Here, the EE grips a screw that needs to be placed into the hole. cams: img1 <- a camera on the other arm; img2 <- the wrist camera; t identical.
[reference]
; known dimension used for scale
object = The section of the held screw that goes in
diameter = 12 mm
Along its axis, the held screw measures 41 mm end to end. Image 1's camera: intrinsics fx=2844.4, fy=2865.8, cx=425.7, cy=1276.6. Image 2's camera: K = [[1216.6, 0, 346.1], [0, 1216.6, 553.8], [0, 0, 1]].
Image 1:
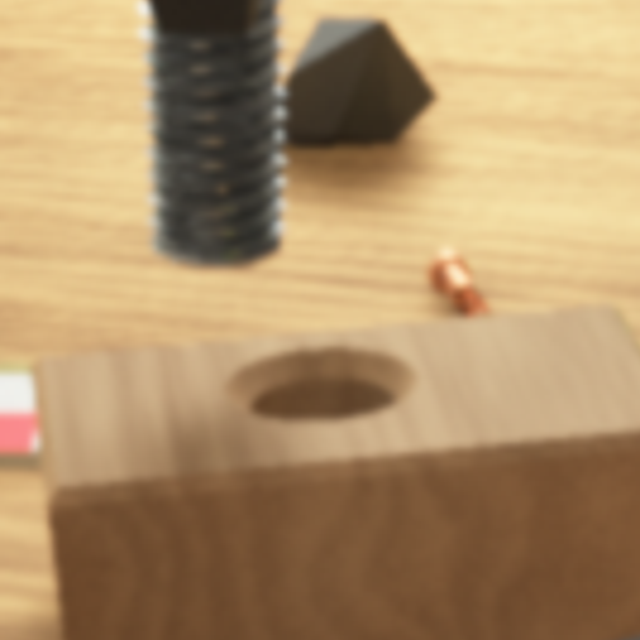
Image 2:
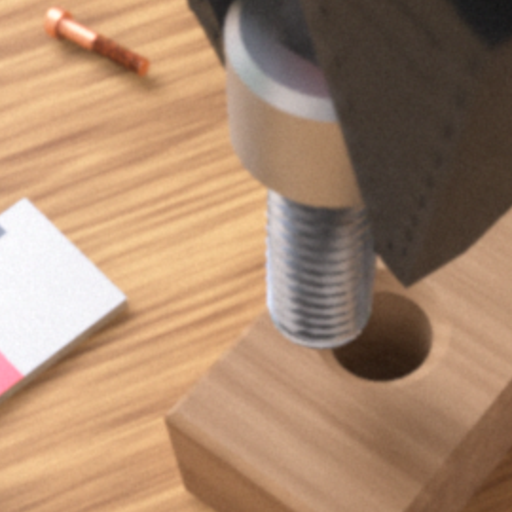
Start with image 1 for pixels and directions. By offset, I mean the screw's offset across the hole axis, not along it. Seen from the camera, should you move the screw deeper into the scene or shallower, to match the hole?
Shallower
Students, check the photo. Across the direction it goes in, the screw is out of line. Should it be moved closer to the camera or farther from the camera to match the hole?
Closer
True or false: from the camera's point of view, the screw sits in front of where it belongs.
False
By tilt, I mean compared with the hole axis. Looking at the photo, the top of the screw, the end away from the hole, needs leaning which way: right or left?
left
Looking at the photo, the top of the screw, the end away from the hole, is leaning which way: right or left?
right
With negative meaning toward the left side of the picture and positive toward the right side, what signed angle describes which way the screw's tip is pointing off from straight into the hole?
-4°
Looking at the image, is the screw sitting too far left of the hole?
Yes
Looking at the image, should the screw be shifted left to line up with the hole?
No
